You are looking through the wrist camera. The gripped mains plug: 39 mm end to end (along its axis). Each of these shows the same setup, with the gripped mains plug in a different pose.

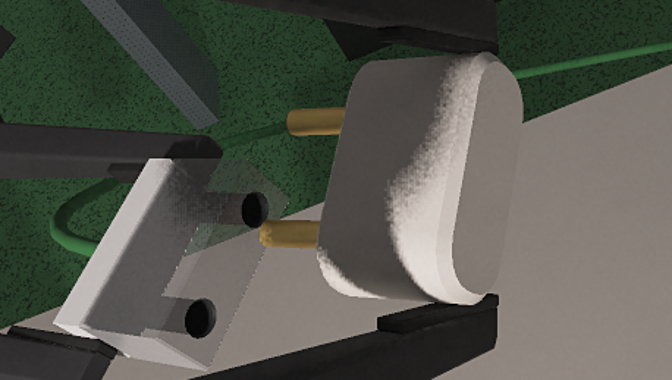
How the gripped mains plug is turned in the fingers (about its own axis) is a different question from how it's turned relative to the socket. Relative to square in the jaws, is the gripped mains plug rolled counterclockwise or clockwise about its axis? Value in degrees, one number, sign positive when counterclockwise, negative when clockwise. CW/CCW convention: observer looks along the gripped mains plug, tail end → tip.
-20.6
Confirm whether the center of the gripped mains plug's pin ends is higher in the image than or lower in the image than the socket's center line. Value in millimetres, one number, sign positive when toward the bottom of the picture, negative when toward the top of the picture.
-13.9
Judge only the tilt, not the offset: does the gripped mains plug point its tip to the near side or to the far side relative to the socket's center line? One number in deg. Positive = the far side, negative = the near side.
-2.4
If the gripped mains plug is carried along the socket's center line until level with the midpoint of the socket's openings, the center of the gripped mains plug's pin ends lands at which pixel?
(270, 176)
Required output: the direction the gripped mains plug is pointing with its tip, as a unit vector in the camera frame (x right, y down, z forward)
[-0.89, 0.02, 0.46]

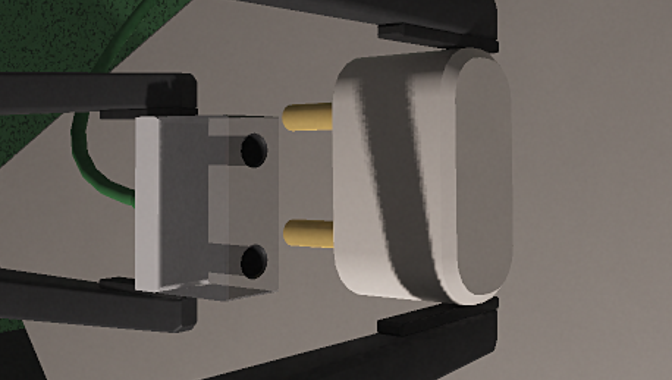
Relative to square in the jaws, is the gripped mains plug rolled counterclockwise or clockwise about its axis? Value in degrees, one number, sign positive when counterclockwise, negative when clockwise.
0.0
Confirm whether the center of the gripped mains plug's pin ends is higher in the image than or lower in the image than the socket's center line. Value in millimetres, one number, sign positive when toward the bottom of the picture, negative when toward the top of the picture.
-5.5
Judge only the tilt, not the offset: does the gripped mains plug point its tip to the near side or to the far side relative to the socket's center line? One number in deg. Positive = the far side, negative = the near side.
1.3
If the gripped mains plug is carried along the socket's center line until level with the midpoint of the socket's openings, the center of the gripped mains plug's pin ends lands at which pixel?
(254, 174)
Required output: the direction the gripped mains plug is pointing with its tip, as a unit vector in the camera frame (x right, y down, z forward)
[-0.85, 0.02, 0.53]

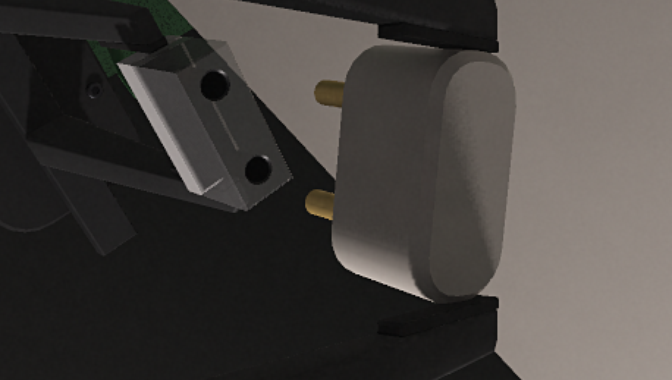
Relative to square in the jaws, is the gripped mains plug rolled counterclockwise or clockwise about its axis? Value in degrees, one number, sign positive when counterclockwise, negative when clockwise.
-0.9
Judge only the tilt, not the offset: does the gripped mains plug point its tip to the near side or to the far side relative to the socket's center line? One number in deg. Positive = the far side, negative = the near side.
0.9
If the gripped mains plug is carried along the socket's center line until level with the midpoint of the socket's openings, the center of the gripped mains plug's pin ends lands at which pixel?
(247, 130)
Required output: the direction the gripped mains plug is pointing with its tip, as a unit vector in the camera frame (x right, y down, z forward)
[-0.72, -0.12, 0.69]

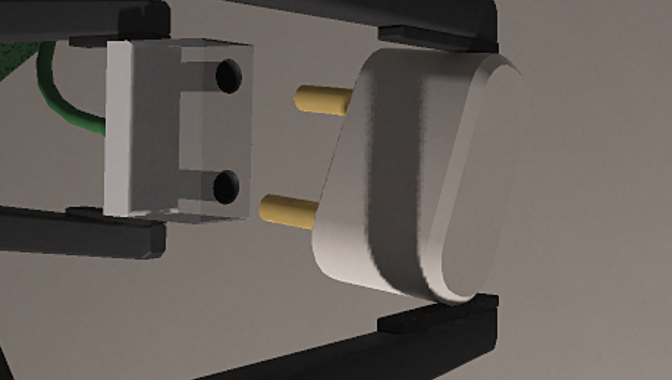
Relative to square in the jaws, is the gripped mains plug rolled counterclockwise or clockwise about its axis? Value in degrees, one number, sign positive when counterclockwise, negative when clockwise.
-18.8
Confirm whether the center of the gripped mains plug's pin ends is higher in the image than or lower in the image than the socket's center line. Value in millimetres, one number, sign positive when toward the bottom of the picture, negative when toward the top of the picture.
2.9
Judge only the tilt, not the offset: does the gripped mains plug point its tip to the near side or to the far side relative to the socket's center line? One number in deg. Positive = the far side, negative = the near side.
0.8
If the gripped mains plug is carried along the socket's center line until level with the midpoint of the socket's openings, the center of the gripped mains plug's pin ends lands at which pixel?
(226, 148)
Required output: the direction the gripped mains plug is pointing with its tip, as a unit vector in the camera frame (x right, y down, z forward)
[-0.87, -0.10, 0.48]

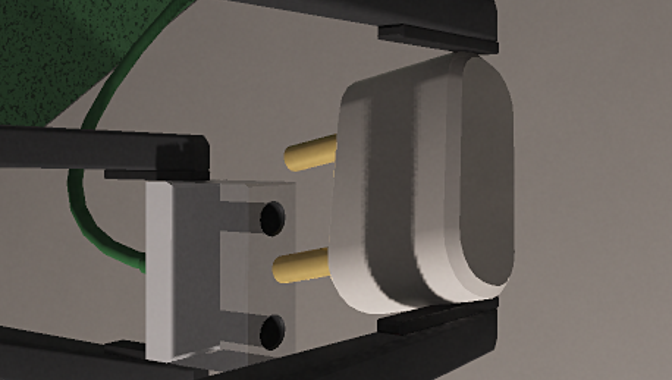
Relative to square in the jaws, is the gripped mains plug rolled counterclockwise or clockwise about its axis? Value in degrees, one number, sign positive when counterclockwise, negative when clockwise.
-19.7
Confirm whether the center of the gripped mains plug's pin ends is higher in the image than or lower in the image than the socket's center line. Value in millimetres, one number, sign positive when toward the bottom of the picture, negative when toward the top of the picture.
-10.3
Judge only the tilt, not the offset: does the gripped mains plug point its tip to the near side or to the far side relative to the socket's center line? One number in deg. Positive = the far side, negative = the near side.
1.9
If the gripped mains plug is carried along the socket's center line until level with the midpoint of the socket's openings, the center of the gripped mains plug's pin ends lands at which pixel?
(265, 212)
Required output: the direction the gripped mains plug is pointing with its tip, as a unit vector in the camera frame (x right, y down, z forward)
[-0.86, 0.20, 0.47]

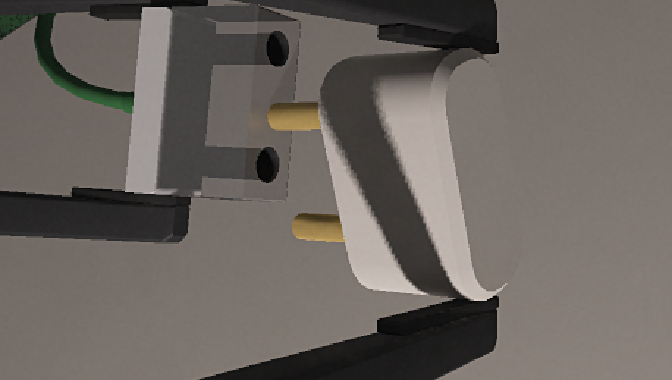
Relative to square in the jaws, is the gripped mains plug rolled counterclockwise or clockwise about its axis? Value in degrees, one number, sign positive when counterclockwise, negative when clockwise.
16.8
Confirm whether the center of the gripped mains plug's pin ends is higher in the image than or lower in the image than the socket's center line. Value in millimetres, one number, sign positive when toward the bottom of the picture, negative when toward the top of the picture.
10.6
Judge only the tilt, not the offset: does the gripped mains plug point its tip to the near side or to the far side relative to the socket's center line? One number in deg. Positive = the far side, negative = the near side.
8.7
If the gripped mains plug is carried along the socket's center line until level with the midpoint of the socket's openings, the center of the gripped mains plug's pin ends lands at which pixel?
(281, 171)
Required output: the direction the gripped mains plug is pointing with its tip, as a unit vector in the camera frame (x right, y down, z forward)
[-0.86, 0.00, 0.51]

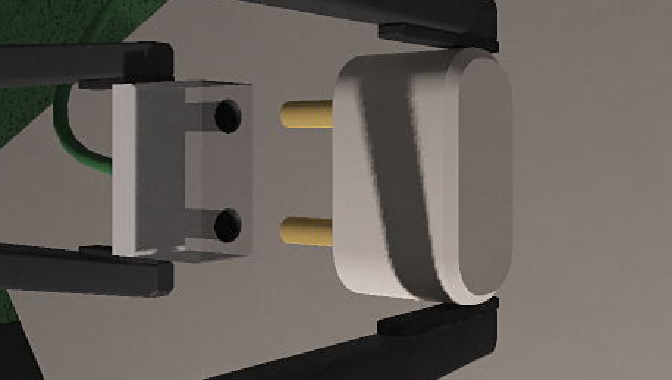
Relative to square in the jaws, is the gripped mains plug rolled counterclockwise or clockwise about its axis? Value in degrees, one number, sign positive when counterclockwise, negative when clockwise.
0.0
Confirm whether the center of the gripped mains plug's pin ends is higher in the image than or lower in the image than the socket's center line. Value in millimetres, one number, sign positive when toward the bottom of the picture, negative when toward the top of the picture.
0.0
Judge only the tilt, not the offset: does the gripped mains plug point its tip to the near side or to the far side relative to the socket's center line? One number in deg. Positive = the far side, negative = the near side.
0.0
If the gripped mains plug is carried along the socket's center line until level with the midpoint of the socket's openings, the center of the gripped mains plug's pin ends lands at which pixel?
(228, 170)
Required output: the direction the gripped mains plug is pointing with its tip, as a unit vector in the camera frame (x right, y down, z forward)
[-0.86, 0.00, 0.51]

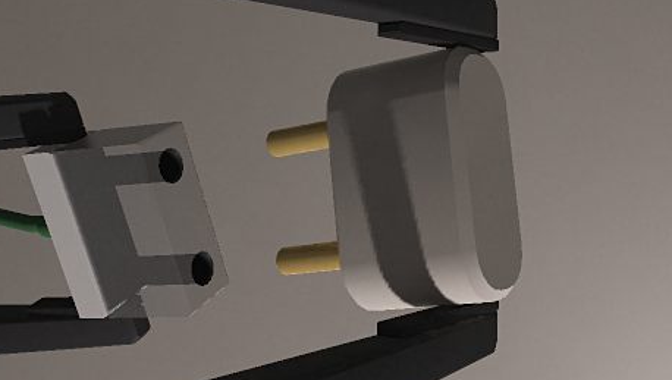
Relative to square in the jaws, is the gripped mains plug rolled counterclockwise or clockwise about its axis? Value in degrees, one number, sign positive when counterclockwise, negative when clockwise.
-2.4
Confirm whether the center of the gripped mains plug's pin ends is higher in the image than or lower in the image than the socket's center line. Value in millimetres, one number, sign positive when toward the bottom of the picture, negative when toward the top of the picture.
-1.6
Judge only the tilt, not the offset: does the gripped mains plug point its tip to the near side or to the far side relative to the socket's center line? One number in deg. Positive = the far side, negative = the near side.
7.2
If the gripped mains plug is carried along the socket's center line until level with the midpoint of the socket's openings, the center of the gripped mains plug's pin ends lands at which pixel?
(181, 208)
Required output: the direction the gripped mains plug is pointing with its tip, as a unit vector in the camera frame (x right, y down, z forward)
[-0.89, 0.14, 0.43]
